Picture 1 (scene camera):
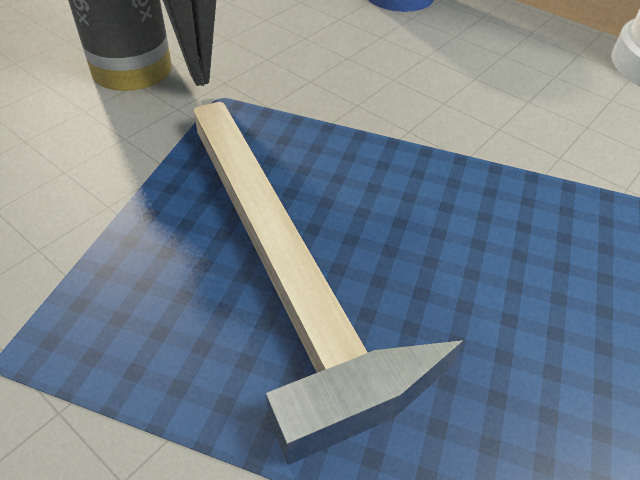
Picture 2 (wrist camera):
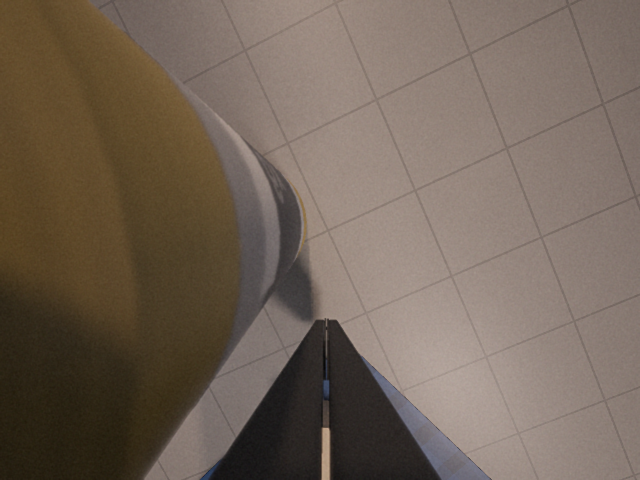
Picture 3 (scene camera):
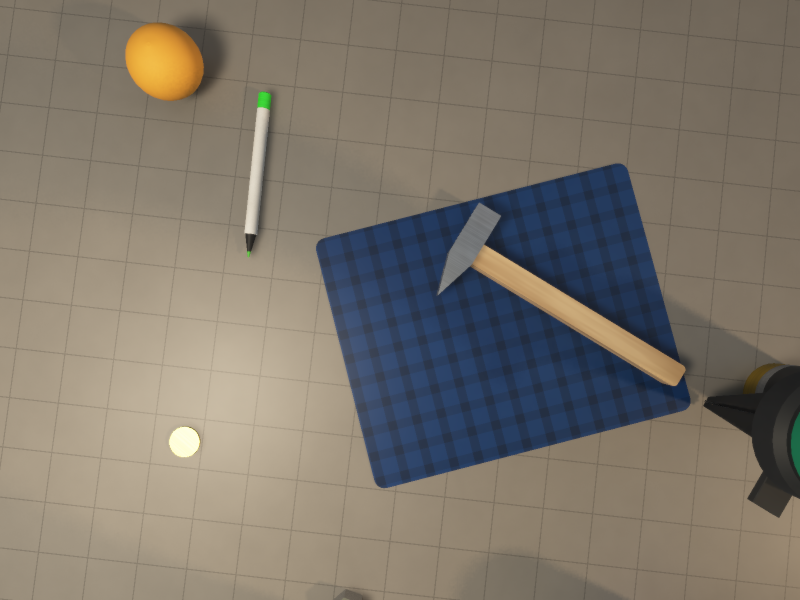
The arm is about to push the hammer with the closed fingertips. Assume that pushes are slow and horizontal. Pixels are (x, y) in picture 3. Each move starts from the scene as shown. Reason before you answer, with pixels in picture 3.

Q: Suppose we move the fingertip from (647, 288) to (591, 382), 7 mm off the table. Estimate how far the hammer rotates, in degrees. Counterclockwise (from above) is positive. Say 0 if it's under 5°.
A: Center of mass: (482, 254)
Looking along the push, its line passes 131 mm left of the center of mass.
Pushing on the left turns it clockwise.
Answer: -22

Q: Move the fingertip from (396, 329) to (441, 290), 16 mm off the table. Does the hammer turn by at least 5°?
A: Center of mass: (482, 254)
The line of the push goes through the center of mass.
That leaves almost no lever to turn it.
Answer: No.

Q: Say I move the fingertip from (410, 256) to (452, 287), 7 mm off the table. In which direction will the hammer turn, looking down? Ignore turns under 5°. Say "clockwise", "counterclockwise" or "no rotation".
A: Center of mass: (482, 254)
Looking along the push, its line passes 36 mm right of the center of mass.
Pushing on the right turns it counterclockwise.
Answer: counterclockwise
